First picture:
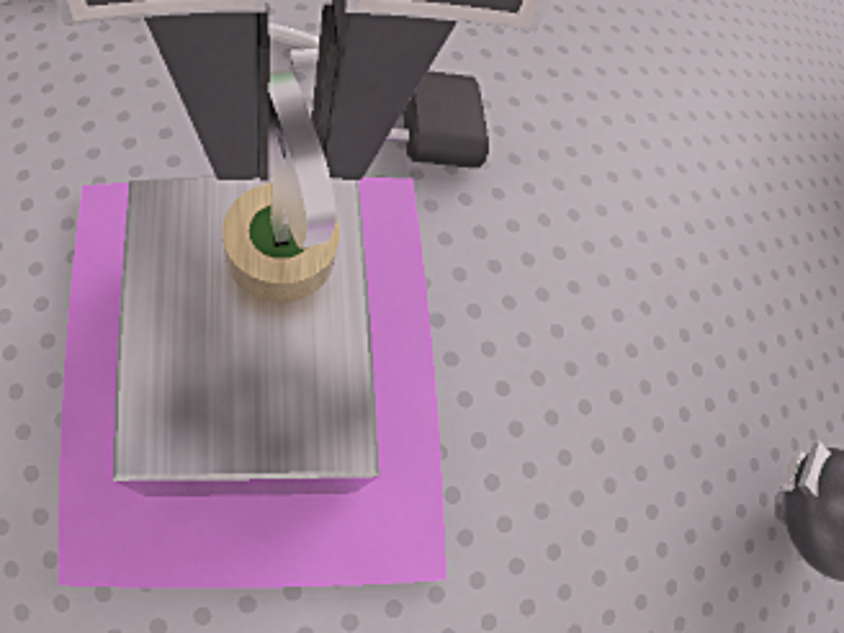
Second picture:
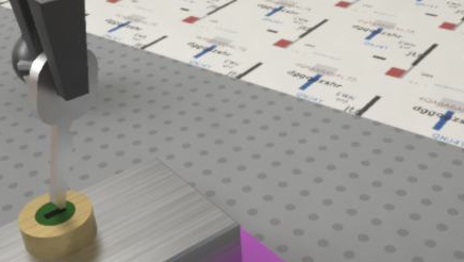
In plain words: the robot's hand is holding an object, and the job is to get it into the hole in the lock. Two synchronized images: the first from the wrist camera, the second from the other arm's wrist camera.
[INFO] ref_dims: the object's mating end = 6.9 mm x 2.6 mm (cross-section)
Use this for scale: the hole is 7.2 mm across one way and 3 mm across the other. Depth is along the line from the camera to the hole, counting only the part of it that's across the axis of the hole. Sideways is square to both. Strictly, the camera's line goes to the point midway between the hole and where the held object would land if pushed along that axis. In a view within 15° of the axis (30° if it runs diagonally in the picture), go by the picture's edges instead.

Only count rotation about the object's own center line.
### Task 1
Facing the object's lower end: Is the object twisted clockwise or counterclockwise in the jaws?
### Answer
Clockwise
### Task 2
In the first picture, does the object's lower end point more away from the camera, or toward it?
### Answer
Away
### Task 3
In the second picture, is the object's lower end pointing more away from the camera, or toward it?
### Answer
Away
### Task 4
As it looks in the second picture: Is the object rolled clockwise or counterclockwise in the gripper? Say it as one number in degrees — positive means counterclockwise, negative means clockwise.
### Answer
16
